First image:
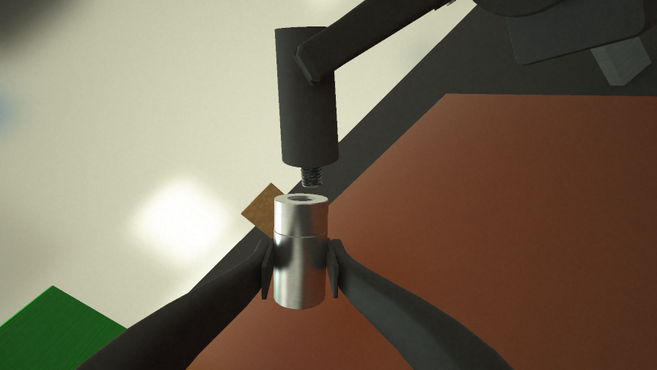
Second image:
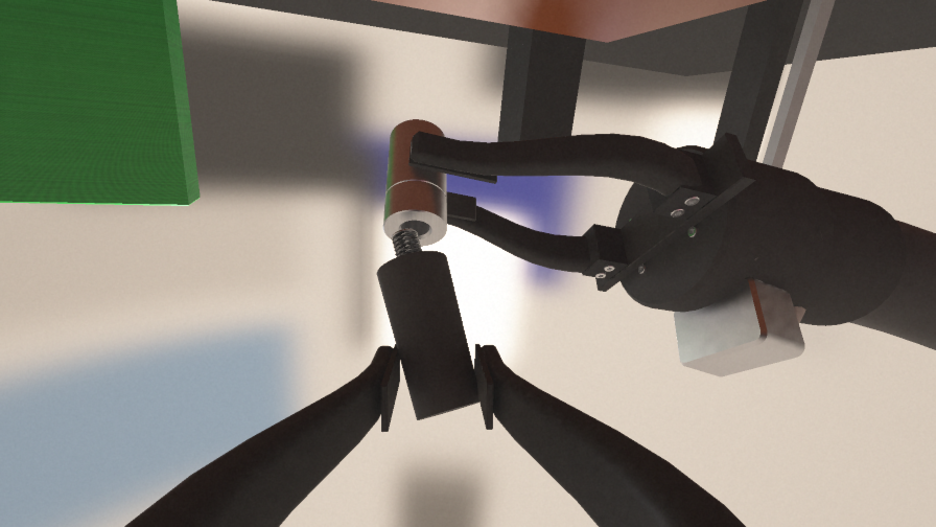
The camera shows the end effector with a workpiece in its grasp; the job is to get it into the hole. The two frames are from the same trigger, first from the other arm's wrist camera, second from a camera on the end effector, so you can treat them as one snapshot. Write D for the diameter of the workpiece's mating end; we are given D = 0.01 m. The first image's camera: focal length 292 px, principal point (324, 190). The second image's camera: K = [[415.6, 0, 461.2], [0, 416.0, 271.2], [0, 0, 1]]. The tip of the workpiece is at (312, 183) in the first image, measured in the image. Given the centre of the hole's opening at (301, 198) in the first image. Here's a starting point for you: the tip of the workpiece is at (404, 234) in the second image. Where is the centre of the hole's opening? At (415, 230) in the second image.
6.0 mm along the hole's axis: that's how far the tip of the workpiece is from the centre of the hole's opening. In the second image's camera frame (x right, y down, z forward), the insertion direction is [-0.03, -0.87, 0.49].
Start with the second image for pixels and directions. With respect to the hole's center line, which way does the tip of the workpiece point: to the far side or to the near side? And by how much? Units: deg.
Near side, 8 degrees
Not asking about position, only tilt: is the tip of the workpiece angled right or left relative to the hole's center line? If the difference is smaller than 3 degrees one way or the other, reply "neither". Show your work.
Tip at (404, 234)
50 mm back along its center line: (438, 369)
If it were straight, that would be at (397, 370)
The difference has a component of 41.8 px right
At about 3.17 px/mm, that's 41.8 / 3.17 = 13.2 mm
Its back end leans asin(13.2 / 50) = 15° that way, so its tip points left
So: Left
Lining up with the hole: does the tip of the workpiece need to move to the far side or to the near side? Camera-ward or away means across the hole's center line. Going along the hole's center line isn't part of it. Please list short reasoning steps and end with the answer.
The second image: tip at (404, 234), hole at (415, 230)
The first image: tip at (312, 183), hole at (301, 198)
Let g be the gap along the axis, d the offset away from the second image's camera, and s the offset to the right in the second image
s ≈ -4.1 mm
In the second image it looks 1.7 mm out along the axis: 0.82 g + 0.57 d + 0.01 s = 1.7
In the first image it looks 4.7 mm across the axis (right is positive): -0.99 d + 0.16 s = 4.7
Solving: g = 5.9 mm, d = -5.4 mm
So: Far side
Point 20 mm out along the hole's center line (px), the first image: (302, 153)
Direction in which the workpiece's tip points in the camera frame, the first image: [0.03, 0.90, 0.44]
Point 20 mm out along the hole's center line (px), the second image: (413, 275)
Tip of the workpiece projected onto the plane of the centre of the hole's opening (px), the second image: (404, 221)
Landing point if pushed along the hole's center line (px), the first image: (311, 196)
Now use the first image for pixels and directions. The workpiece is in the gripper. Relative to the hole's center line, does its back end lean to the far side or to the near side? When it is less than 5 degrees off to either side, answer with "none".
Near side
